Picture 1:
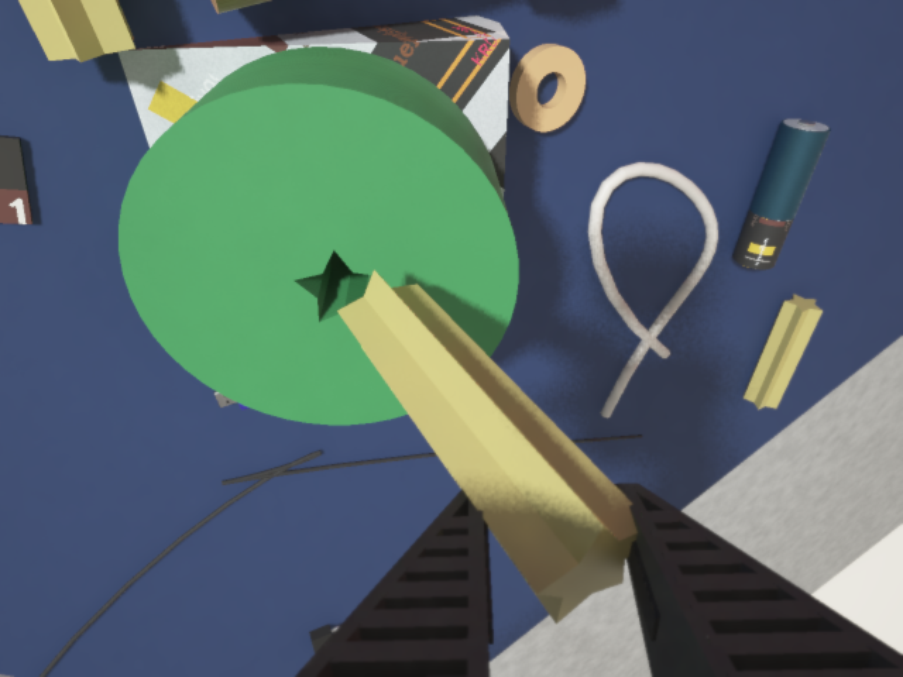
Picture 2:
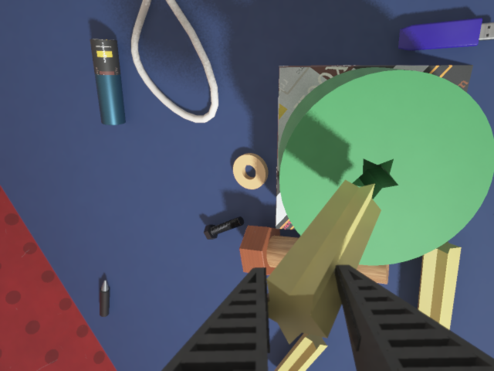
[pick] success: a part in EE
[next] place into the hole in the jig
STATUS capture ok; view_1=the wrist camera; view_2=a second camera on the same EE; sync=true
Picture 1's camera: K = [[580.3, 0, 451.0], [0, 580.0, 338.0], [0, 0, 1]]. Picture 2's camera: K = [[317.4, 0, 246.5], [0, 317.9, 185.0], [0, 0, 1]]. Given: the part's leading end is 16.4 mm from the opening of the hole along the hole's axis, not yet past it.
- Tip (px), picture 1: [380, 309]
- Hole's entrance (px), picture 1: [340, 290]
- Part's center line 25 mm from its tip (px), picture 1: [426, 365]
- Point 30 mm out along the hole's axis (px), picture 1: [326, 362]
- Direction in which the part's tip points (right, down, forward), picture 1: [-0.48, -0.51, 0.71]
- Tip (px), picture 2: [358, 199]
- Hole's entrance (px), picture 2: [375, 177]
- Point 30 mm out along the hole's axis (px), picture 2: [396, 203]
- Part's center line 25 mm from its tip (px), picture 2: [343, 223]
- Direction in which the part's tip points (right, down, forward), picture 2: [0.51, -0.34, 0.79]
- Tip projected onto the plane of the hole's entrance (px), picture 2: [350, 186]
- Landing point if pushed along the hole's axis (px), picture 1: [383, 274]
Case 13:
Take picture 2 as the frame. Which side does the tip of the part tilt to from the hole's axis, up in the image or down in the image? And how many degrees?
1° up
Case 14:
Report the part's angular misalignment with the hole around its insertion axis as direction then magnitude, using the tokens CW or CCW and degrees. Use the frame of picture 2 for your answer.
CCW 2
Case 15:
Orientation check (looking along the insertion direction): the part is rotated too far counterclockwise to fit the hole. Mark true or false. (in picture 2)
True
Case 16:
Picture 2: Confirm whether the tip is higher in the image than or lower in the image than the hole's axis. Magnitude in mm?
5 mm lower
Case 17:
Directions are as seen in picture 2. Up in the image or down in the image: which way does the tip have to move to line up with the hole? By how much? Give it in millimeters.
5 mm up
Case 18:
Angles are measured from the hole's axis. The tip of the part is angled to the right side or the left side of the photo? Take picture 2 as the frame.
It is angled to the right side.
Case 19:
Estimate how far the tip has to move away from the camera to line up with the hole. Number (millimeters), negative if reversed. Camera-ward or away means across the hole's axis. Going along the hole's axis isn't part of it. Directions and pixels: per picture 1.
7
